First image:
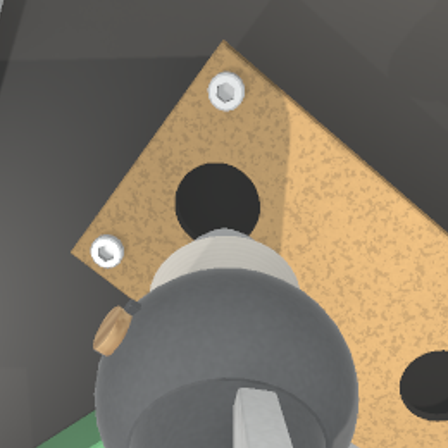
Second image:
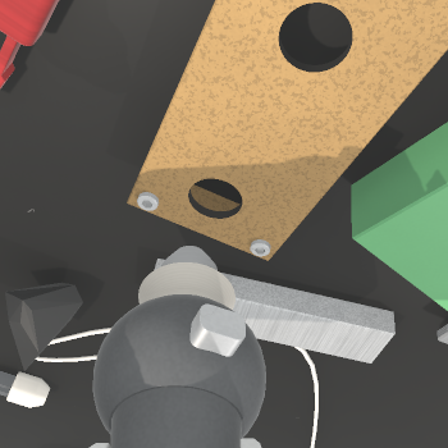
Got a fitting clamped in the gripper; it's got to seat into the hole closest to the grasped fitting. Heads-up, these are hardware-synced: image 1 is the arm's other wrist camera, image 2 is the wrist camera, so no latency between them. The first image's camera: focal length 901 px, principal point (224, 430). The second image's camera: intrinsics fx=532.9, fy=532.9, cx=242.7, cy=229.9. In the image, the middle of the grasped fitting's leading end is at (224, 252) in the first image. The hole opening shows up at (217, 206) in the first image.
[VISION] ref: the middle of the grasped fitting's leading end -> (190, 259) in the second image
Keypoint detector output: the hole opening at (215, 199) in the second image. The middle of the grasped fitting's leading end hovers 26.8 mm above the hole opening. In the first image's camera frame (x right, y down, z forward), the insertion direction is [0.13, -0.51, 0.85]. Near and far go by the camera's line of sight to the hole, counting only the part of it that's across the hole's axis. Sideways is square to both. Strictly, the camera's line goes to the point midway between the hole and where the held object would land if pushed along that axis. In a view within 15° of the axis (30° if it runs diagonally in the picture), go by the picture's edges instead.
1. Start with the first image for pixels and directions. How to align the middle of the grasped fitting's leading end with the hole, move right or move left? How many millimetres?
left, 4.2 mm

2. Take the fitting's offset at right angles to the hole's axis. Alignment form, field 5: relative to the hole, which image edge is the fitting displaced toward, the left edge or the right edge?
Right edge

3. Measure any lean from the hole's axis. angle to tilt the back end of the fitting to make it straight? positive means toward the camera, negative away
+7°

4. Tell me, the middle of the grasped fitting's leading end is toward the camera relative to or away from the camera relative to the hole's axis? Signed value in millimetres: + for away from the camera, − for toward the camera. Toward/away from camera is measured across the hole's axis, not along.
-2.5

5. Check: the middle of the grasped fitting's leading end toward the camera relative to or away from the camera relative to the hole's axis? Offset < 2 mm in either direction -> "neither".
toward
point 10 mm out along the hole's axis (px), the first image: (209, 223)
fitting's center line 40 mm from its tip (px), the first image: (226, 418)
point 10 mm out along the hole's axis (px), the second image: (209, 224)
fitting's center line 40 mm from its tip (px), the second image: (179, 394)
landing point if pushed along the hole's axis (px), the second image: (208, 187)
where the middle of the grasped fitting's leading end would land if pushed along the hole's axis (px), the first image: (243, 203)

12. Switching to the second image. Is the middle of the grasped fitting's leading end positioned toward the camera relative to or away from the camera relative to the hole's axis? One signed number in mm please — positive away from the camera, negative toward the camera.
-4.1

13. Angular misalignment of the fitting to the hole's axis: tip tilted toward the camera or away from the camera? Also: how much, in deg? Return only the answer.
away, 12°
